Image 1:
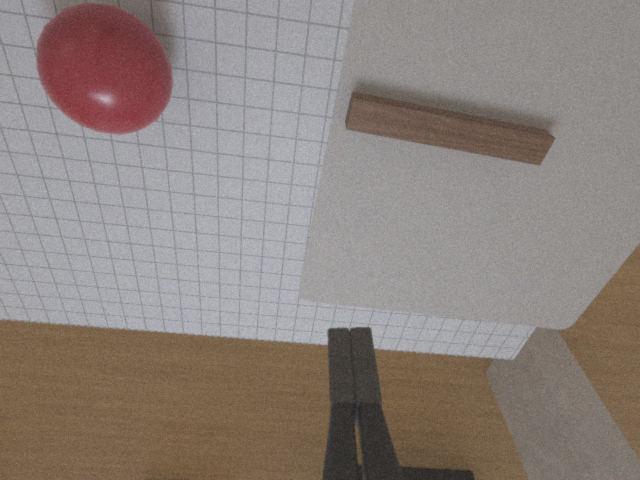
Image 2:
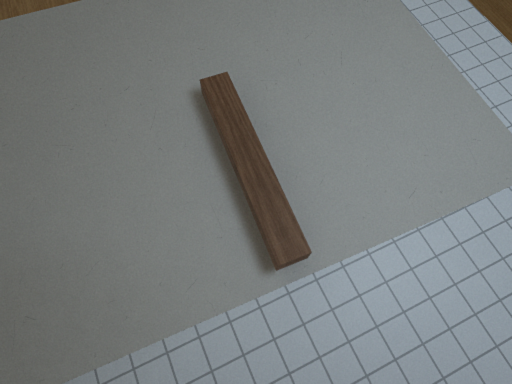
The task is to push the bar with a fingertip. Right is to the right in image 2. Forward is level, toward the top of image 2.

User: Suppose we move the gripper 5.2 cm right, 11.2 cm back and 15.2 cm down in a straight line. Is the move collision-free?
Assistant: No.
